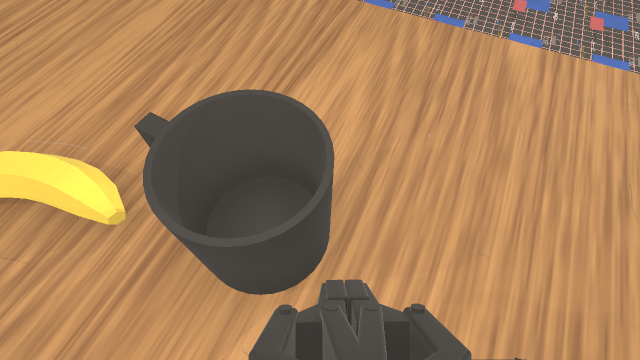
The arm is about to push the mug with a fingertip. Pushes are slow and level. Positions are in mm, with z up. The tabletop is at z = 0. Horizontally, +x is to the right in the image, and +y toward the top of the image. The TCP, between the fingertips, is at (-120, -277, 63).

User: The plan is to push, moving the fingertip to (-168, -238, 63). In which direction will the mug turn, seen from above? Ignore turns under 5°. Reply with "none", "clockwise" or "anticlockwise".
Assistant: clockwise

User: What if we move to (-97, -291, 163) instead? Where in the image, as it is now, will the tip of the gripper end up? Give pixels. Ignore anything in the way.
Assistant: (560, 274)

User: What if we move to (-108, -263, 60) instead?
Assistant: (370, 273)

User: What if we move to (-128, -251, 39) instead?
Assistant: (325, 261)

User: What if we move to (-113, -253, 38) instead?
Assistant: (353, 264)
